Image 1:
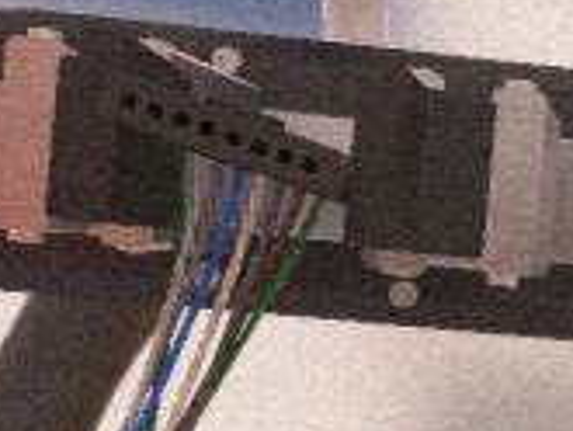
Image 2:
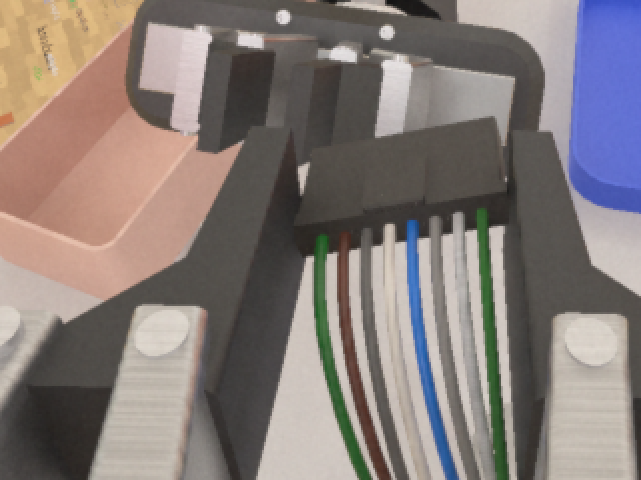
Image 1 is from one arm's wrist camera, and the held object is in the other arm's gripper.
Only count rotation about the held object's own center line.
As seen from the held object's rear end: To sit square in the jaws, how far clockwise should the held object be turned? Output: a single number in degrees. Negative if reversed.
14.0
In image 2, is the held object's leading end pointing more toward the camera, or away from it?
Away
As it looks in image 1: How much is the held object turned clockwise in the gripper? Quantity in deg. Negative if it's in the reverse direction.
14.0
